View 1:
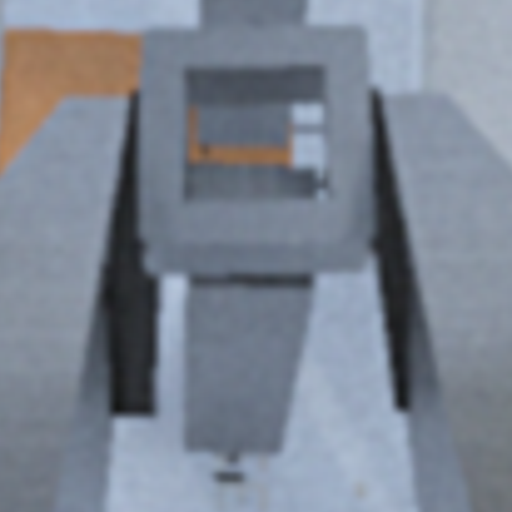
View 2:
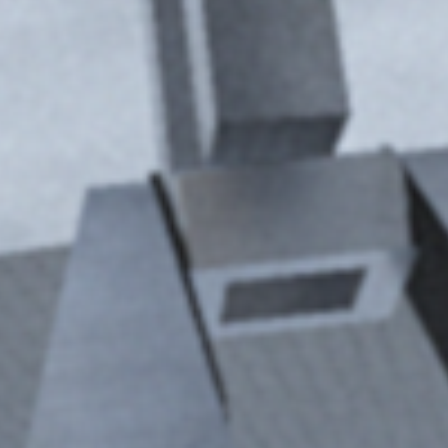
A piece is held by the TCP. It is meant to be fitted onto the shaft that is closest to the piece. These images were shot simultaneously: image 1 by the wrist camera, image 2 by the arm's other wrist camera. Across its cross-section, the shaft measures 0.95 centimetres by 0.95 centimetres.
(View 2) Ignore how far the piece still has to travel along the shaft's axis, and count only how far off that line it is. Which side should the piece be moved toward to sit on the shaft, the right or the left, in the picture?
right
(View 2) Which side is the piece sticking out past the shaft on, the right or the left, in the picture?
left
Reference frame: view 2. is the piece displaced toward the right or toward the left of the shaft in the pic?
toward the left
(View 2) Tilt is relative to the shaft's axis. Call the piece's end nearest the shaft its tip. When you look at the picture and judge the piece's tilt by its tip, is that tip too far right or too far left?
The tip is too far left.
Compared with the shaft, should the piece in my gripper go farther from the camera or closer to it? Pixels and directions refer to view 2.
It should go closer to the camera.
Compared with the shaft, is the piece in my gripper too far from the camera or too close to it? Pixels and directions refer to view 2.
It's too far from the camera.
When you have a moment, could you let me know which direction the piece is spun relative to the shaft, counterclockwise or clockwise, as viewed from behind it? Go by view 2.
Counterclockwise
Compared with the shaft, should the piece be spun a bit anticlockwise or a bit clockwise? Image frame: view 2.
clockwise
